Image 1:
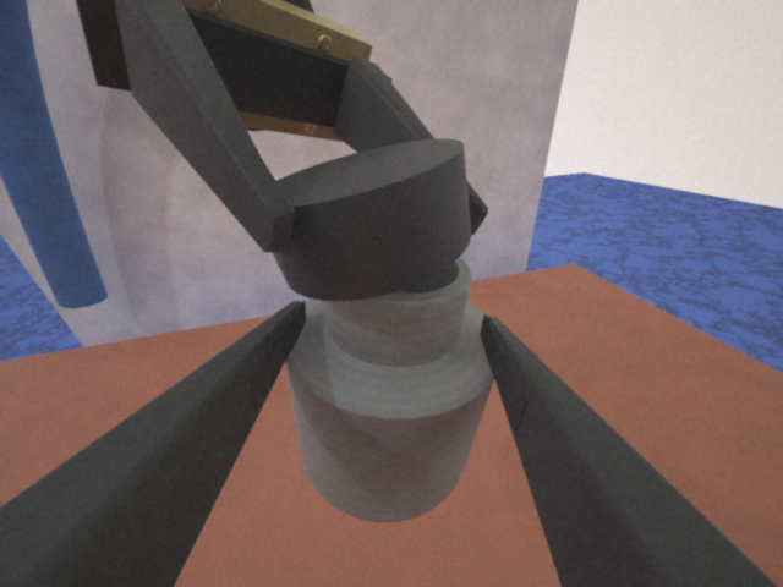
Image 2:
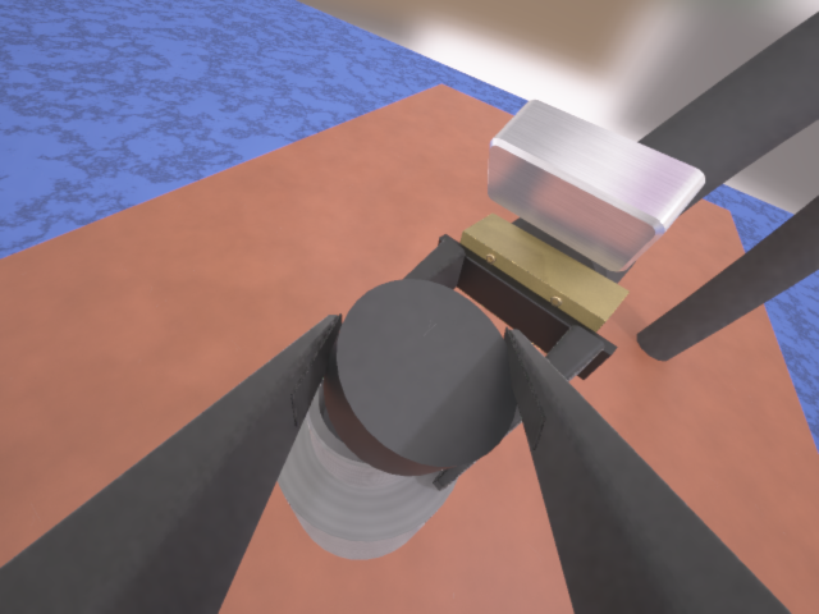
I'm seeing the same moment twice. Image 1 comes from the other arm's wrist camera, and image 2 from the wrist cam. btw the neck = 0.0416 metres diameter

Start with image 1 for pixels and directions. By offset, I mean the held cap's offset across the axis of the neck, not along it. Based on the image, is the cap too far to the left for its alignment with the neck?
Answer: Yes
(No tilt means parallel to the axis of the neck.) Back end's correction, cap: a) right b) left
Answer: a
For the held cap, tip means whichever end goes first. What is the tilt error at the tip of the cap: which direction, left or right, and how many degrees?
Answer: Right, 16.0°
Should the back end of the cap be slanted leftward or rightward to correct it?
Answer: It should be slanted rightward.
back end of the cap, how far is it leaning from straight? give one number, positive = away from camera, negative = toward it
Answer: -2.6°
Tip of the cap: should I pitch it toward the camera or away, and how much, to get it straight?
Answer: Toward, 2.6°
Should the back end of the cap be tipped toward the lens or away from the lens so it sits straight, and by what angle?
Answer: Away from the lens, 2.6°
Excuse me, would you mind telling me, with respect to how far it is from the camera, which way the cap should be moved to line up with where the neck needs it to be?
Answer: Farther from the camera
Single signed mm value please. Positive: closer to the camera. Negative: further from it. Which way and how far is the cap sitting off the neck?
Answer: 5.4
